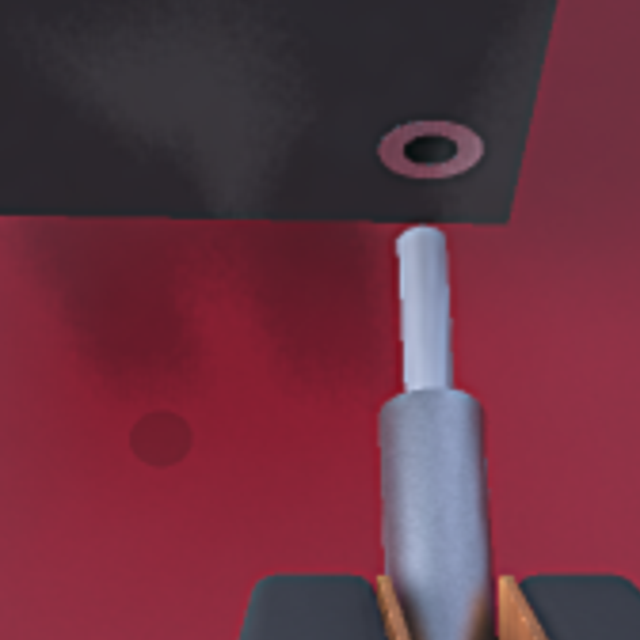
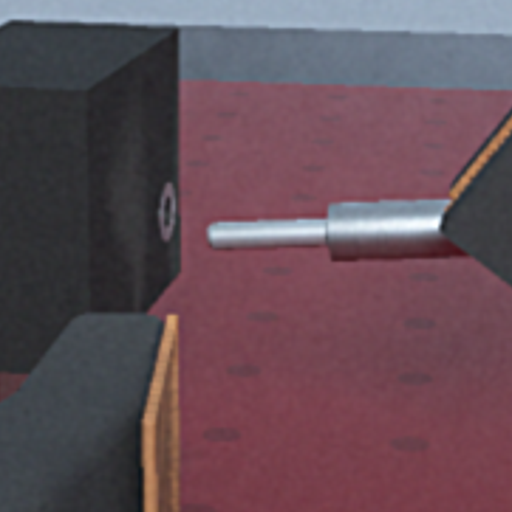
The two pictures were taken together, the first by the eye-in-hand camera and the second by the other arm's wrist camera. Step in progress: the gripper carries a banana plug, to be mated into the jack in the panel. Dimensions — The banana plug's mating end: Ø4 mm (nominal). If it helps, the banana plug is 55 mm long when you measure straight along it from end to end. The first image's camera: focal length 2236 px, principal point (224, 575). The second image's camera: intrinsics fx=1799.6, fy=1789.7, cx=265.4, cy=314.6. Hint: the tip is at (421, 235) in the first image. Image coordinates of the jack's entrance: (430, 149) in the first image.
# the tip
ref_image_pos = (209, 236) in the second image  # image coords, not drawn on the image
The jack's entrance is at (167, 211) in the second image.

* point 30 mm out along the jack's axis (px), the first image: (435, 470)
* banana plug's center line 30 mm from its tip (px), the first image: (437, 545)
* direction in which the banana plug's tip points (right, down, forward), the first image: [0.00, -0.88, 0.47]
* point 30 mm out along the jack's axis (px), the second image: (370, 225)
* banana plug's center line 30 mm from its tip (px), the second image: (414, 229)
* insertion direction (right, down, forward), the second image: [-0.98, -0.07, 0.18]
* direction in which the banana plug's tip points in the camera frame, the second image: [-0.98, 0.03, 0.19]
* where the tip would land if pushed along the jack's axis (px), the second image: (166, 233)
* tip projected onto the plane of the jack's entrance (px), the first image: (421, 170)
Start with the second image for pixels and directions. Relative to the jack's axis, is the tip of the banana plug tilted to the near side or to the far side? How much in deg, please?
0°
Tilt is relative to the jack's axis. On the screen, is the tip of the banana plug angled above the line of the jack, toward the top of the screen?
No
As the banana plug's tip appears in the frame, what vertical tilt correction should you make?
Tip tilted up
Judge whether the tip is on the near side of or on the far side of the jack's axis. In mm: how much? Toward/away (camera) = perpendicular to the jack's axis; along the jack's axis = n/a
far side, 0.3 mm
